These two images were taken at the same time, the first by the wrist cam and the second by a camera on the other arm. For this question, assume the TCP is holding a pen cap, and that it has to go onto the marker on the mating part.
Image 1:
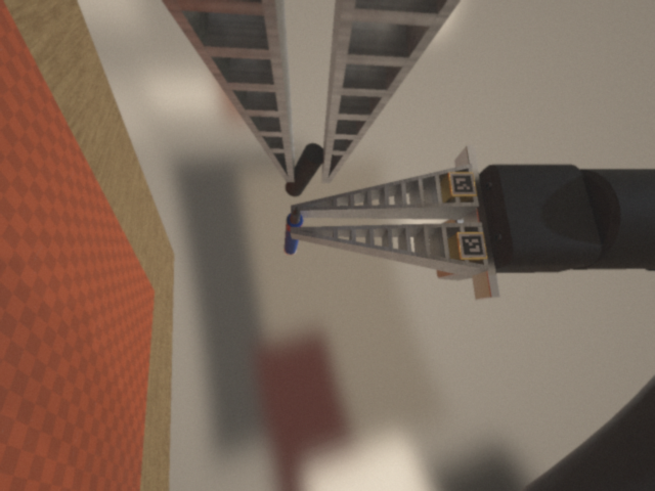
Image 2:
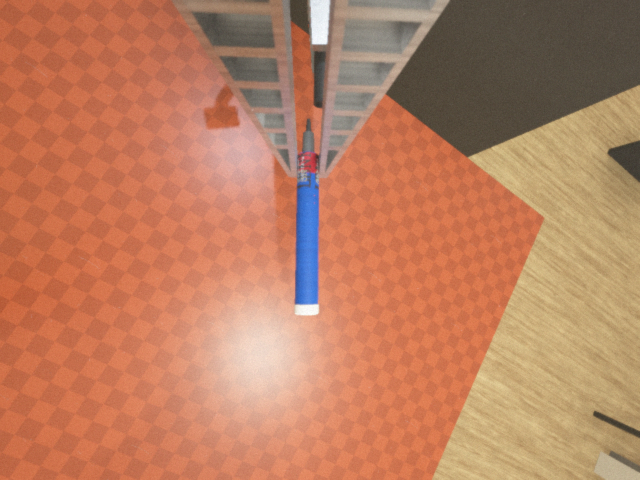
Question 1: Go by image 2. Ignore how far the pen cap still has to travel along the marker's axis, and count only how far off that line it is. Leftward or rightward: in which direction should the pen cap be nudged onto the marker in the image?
Leftward

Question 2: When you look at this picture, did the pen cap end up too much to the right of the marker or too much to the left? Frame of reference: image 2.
right

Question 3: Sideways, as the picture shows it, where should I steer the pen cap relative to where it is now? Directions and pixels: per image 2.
Further left

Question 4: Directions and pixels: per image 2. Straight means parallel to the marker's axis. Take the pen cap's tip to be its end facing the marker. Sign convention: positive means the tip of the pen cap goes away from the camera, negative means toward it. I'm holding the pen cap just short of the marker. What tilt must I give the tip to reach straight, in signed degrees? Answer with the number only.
-12

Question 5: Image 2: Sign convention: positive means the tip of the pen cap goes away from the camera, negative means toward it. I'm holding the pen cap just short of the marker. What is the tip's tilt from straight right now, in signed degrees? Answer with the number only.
12

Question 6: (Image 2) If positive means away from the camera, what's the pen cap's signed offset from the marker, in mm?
+2 mm

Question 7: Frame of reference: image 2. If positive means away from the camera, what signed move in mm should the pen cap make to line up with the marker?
-2 mm
